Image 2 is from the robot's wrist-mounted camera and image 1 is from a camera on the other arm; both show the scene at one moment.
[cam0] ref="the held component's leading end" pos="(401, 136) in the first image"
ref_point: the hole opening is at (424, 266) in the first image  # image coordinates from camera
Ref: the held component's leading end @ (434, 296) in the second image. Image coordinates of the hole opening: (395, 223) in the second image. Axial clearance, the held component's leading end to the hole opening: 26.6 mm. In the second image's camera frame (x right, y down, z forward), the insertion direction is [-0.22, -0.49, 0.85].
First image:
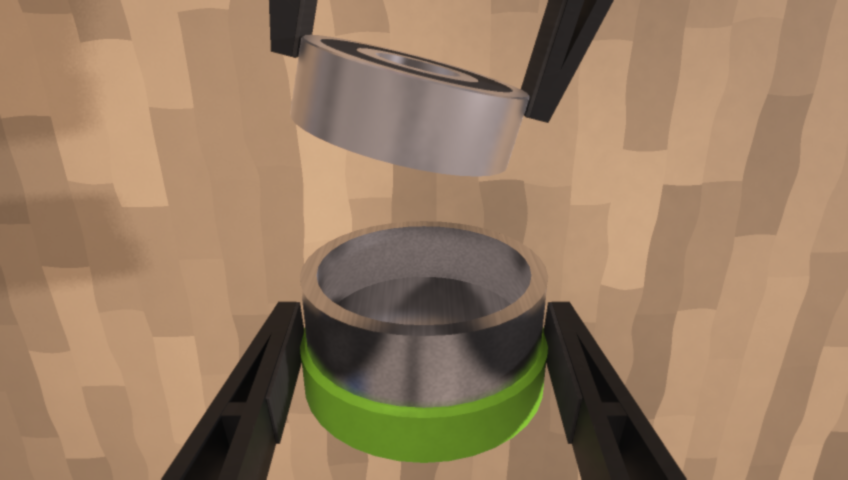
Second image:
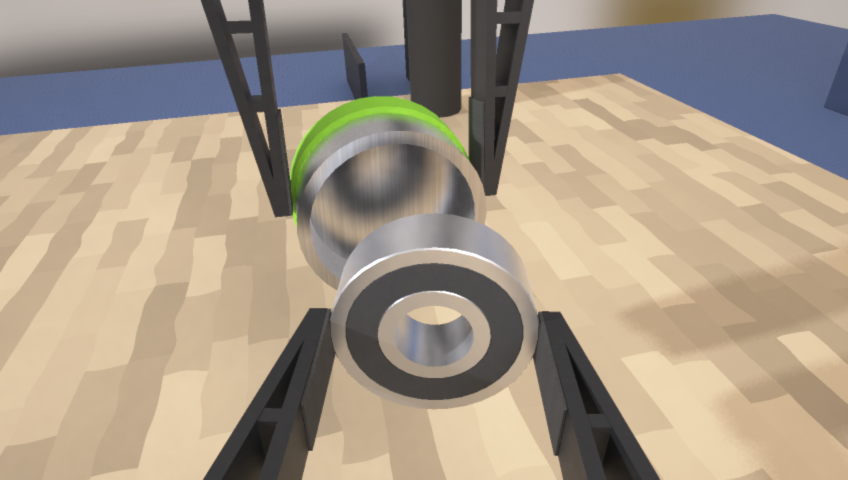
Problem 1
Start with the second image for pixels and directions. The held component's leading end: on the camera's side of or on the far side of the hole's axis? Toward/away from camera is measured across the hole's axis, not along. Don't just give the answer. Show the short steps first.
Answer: The second image: leading end at (434, 296), hole at (395, 223)
The first image: leading end at (401, 136), hole at (424, 266)
Let g be the gap along the axis, d the offset away from the second image's camera, and s the offset to the right in the second image
s ≈ 2.5 mm
In the second image it looks 19.4 mm out along the axis: 0.49 g + 0.87 d - 0.02 s = 19.4
In the first image it looks 26.6 mm out along the axis: 0.89 g + 0.43 d - 0.14 s = 26.6
Solving: g = 26.8 mm, d = 7.3 mm
Final answer: Far side

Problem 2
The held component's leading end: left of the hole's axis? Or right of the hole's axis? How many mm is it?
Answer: 2.5 mm right

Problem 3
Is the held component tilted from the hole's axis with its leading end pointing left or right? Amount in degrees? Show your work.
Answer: Leading end at (434, 296)
10 mm back along its center line: (434, 324)
If it were straight, that would be at (445, 322)
The difference has a component of 10.8 px left
At about 4.54 px/mm, that's 10.8 / 4.54 = 2.4 mm
Its tail end leans asin(2.4 / 10) = 14° that way, so its leading end points right
Final answer: 14 degrees right
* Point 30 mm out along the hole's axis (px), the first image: (424, 126)
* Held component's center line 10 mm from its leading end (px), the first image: (413, 87)
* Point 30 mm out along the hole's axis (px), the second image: (418, 285)
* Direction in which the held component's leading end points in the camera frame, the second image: [0.02, -0.51, 0.86]
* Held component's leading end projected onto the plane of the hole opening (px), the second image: (411, 241)
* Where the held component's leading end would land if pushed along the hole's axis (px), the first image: (403, 254)
